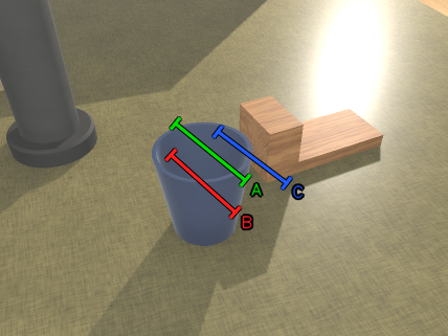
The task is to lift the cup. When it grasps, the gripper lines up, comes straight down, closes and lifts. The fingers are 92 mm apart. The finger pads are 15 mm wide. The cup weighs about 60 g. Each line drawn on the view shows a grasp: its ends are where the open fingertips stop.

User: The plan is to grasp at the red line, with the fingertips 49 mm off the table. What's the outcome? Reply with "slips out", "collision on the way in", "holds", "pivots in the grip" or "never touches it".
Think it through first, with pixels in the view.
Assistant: Open fingertips: [171, 154] and [235, 212]
Way in: clear.
The fingers overlap it by 32 mm from their tips.
Width at the pads: 79 mm
Once gripped, the pads press on it about 5° from head-on.
Weight: about 60 g
Center of mass: [204, 191], 2 mm horizontally from the middle of where it's gripped
The pads can hold that.
Answer: holds
